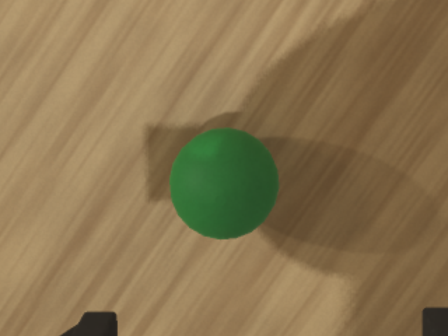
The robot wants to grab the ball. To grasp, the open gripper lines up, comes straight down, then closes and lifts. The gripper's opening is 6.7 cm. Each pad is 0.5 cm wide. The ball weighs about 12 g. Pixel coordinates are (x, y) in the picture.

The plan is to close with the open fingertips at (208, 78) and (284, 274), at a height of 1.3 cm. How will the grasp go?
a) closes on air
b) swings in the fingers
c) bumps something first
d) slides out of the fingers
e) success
e
